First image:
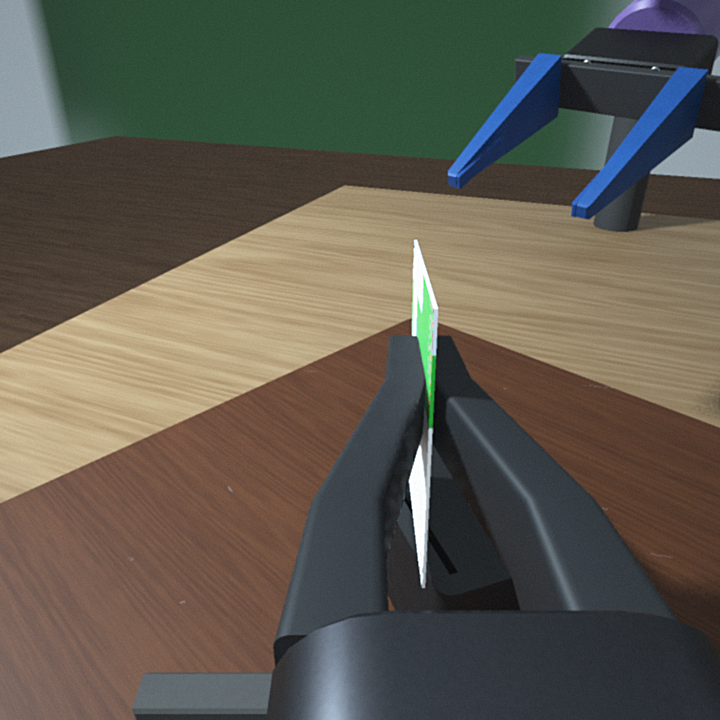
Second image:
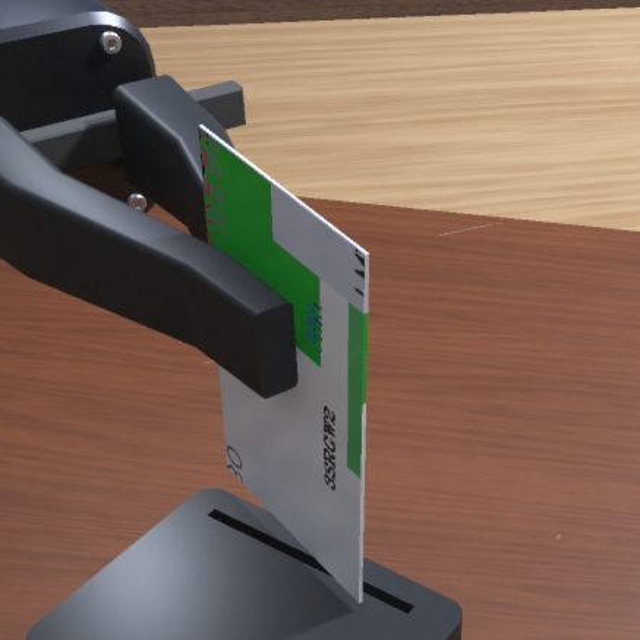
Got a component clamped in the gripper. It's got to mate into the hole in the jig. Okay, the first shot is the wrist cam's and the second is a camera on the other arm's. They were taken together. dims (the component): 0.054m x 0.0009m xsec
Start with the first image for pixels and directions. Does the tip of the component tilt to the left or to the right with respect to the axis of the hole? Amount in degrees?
0.8° right

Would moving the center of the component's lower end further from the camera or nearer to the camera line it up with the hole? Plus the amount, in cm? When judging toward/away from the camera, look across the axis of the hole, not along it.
0.76 cm further

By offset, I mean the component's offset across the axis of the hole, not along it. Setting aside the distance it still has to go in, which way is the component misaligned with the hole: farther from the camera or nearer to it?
Nearer

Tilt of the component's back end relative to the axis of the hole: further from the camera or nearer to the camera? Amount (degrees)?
1.3° further

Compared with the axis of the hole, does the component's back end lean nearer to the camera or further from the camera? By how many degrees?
1.3° further

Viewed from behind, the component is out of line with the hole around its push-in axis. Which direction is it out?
Clockwise
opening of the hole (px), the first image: (415, 512)
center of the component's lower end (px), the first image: (415, 522)
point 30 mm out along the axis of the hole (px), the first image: (419, 439)
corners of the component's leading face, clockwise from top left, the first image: (408, 473), (411, 473), (424, 584), (421, 584)
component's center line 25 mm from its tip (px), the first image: (417, 459)
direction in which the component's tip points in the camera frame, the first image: [0.02, 0.89, 0.45]
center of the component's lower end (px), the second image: (291, 531)
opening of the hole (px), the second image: (307, 559)
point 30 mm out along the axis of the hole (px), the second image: (301, 457)
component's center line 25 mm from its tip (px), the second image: (288, 447)
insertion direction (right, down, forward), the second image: [-0.07, 0.73, 0.68]
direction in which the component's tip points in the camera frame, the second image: [-0.09, 0.72, 0.69]
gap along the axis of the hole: 0.25 cm
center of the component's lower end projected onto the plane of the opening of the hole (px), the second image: (291, 539)
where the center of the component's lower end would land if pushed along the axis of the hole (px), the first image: (415, 528)

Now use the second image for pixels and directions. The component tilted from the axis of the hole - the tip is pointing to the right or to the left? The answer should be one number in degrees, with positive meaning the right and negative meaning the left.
-1.3
